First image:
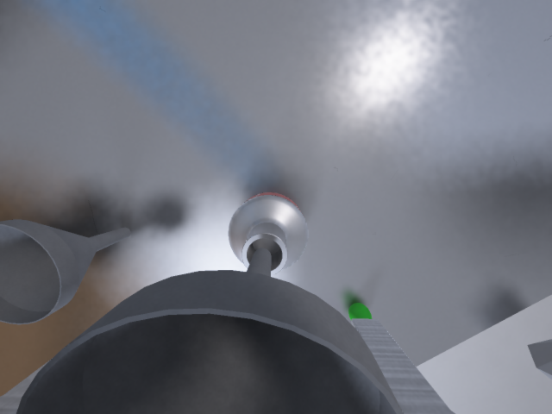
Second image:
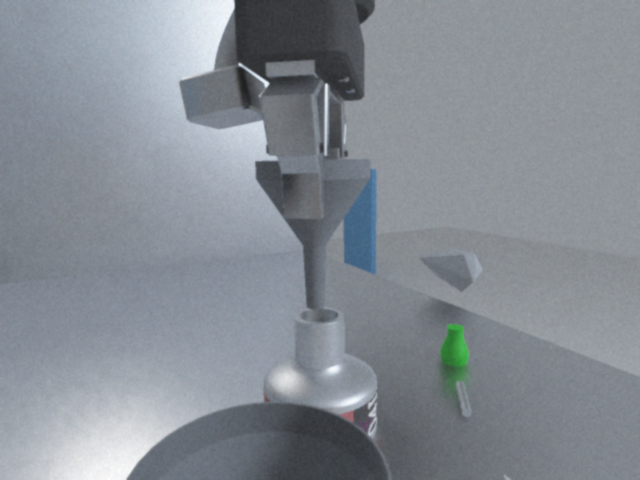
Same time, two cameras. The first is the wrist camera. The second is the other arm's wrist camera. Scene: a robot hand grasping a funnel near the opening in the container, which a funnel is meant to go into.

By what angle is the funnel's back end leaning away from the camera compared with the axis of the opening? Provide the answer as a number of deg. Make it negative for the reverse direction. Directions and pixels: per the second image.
0
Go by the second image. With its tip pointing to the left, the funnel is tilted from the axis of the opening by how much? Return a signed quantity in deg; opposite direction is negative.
0
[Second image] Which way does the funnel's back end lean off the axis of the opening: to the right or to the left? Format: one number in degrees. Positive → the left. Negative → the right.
0
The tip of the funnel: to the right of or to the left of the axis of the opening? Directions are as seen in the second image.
Left
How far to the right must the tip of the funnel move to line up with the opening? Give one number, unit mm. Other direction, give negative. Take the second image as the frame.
2.1
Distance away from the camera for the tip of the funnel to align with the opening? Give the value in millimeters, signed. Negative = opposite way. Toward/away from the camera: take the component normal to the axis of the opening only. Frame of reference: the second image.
0.6
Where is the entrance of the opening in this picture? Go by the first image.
(264, 255)
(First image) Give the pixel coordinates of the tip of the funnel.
(262, 256)
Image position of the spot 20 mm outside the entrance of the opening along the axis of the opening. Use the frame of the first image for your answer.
(261, 270)
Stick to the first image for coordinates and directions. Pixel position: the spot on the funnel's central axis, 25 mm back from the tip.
(257, 278)
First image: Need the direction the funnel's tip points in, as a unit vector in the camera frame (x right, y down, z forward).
[0.02, -0.17, 0.99]
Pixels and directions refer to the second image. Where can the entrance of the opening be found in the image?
(319, 315)
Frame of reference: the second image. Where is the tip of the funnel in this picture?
(315, 306)
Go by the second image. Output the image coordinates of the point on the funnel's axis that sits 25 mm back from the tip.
(314, 265)
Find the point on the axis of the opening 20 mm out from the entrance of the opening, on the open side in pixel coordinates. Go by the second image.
(318, 283)
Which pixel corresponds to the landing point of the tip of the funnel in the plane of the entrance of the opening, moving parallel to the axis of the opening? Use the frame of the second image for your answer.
(315, 315)
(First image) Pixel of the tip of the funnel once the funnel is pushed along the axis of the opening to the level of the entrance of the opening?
(263, 252)
